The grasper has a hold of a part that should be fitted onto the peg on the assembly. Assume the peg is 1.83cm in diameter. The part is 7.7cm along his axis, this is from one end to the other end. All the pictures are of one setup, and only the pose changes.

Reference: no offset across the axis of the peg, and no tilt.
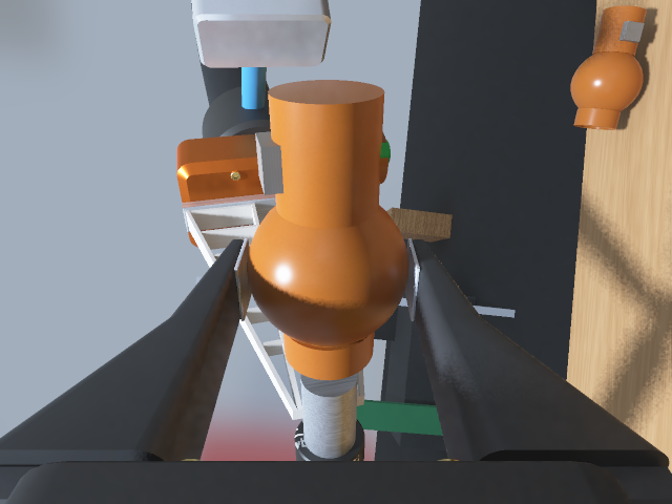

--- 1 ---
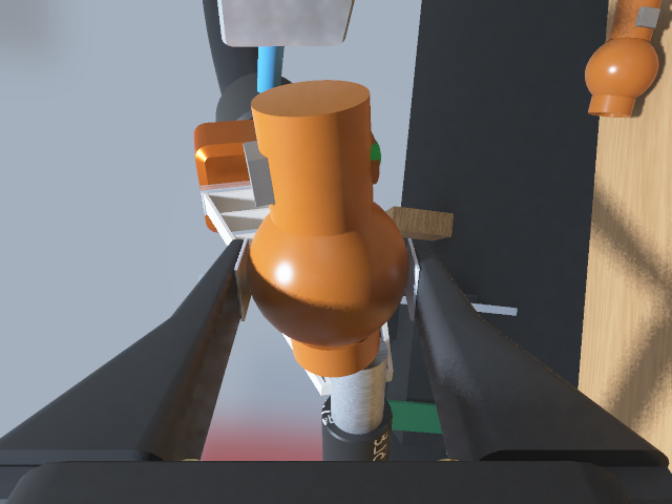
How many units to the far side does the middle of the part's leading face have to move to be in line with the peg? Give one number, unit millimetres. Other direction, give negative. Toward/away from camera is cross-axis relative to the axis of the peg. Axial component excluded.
1.3
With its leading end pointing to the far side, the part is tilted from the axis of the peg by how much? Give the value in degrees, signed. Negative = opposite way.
4
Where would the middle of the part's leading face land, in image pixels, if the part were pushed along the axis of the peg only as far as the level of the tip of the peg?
(336, 351)
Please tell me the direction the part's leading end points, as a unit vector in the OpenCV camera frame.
[0.07, 0.82, 0.57]

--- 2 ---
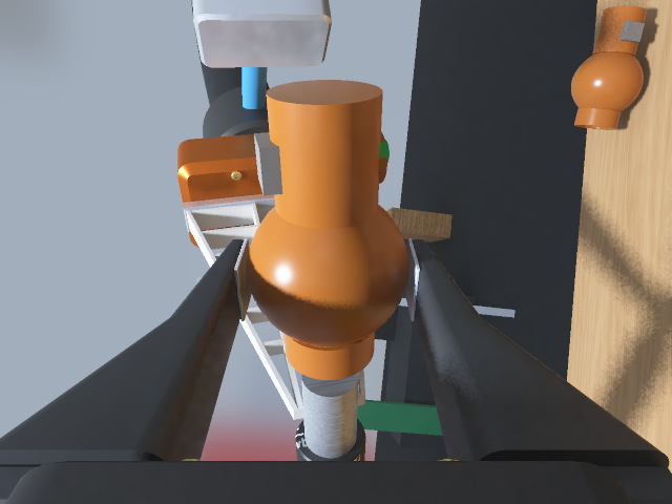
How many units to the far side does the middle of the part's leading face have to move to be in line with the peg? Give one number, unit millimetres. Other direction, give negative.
0.0
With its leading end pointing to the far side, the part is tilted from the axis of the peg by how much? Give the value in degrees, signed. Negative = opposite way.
0
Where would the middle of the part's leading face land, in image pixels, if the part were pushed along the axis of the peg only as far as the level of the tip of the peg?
(330, 374)
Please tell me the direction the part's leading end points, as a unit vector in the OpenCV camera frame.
[0.01, 0.86, 0.51]

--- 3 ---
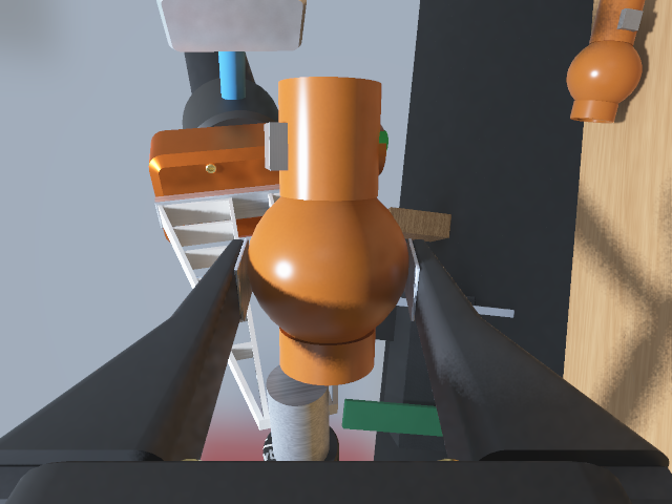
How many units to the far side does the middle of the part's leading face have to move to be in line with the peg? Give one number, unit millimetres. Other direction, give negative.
-1.0
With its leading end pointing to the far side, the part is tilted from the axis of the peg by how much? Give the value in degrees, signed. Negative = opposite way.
-17
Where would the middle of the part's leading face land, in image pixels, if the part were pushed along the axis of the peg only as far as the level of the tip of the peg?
(327, 377)
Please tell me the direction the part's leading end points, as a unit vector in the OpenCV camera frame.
[-0.01, 0.97, 0.23]
